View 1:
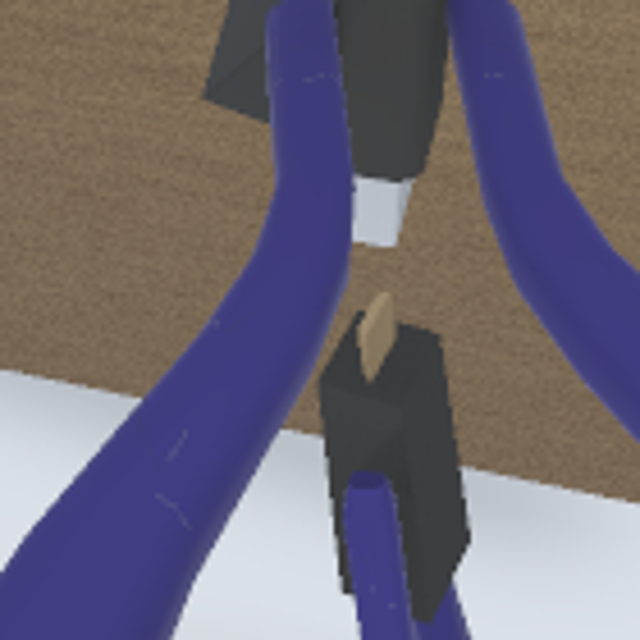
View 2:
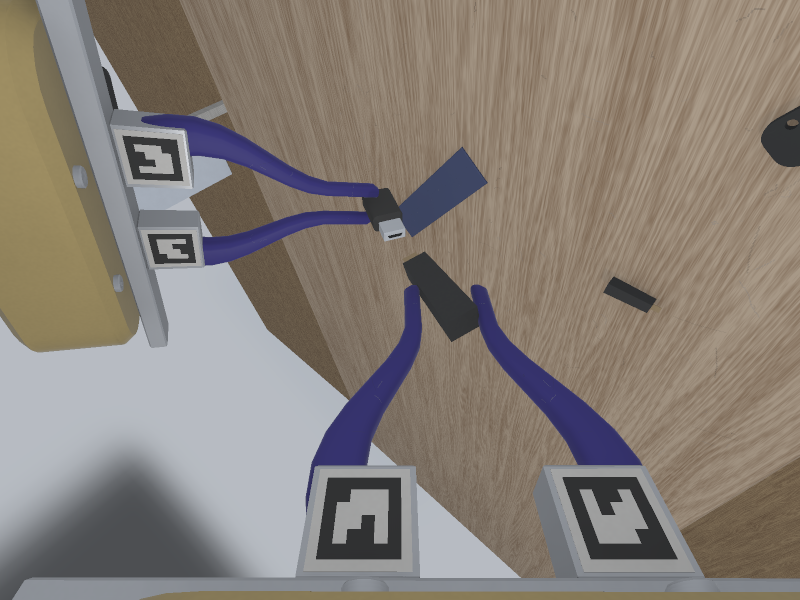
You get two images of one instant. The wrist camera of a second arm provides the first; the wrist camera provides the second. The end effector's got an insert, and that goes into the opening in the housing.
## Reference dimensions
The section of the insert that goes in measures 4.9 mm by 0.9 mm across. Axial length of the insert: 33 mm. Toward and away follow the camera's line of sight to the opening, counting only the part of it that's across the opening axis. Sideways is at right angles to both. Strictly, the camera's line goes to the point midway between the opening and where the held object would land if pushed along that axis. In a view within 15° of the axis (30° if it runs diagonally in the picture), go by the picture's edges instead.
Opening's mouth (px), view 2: [395, 235]
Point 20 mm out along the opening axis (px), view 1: [362, 405]
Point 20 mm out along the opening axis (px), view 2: [415, 276]
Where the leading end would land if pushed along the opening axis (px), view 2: [398, 234]

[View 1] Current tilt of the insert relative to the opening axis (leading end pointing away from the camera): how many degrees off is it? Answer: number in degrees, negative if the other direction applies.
-4.9

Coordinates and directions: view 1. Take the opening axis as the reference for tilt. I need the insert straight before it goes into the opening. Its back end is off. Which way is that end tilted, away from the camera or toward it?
Away from the camera.

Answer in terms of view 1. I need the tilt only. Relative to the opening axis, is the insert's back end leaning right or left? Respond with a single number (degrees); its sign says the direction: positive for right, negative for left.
8.1
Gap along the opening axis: 11.0 mm
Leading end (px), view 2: [409, 256]
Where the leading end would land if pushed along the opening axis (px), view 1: [381, 202]

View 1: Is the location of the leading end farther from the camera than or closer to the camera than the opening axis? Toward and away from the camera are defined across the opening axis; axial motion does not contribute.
Farther

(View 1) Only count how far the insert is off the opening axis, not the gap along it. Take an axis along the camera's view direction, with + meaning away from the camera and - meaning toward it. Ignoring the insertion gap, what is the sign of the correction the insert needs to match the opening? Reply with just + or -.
-
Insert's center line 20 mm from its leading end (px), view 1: [394, 473]

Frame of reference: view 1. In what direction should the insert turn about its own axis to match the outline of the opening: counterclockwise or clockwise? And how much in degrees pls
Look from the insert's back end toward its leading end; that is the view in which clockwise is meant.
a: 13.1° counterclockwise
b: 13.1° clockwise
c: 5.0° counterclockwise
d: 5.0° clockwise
b
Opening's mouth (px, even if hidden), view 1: [378, 212]
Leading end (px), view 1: [372, 312]
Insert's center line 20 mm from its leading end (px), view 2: [439, 293]
